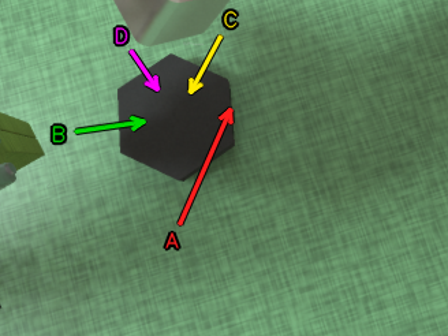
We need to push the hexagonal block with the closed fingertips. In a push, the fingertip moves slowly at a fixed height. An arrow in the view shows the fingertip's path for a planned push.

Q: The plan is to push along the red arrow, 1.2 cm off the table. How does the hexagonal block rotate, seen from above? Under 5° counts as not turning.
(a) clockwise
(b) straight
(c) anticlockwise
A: c
